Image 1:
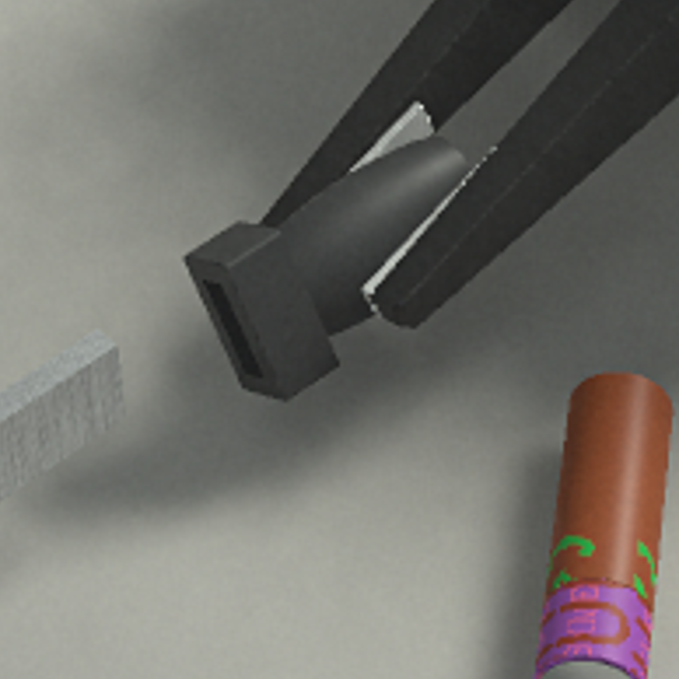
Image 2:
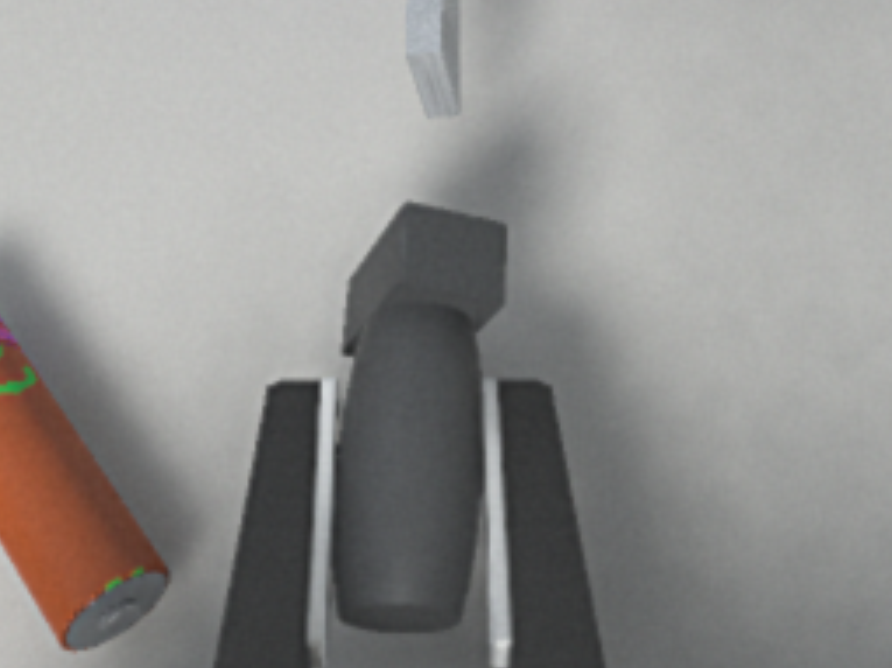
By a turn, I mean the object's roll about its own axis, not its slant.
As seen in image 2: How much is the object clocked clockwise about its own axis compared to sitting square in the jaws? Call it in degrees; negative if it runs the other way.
19
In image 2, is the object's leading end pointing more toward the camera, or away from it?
Away
